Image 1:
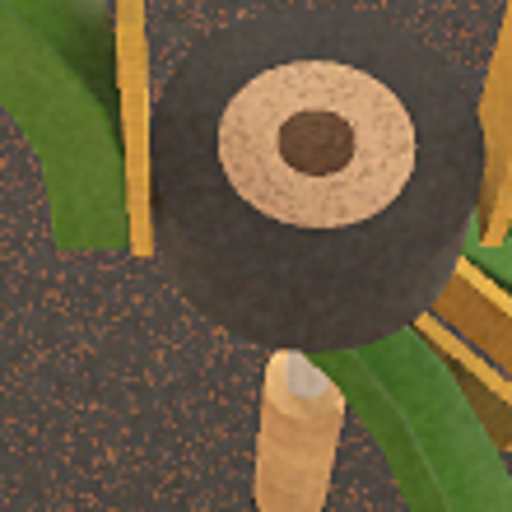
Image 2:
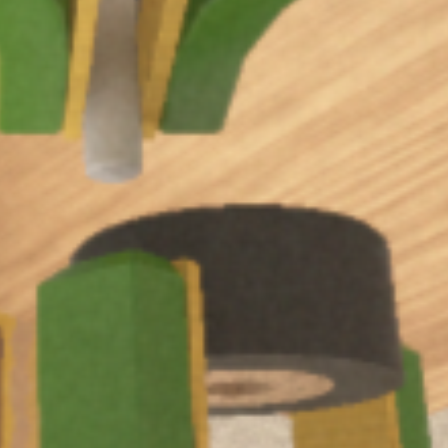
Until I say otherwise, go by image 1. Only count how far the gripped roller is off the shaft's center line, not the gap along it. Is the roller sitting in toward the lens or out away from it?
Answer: in
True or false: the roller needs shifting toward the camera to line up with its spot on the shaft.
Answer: False
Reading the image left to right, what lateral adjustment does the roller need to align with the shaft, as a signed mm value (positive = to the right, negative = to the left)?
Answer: +3 mm
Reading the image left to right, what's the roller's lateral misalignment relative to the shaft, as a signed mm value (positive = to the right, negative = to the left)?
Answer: -3 mm
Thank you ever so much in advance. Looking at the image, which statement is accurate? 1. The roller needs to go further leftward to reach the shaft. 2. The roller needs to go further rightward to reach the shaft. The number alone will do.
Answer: 2
